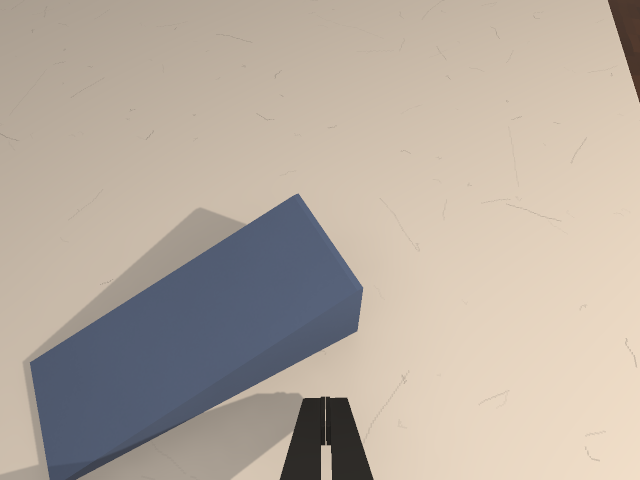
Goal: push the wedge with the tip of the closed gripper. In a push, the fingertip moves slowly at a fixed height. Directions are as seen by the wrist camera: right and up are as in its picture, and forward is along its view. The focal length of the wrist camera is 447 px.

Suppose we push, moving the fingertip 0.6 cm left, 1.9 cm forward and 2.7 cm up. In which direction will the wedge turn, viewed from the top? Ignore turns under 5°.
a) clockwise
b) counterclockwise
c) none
b

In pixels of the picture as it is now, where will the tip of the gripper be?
(307, 307)
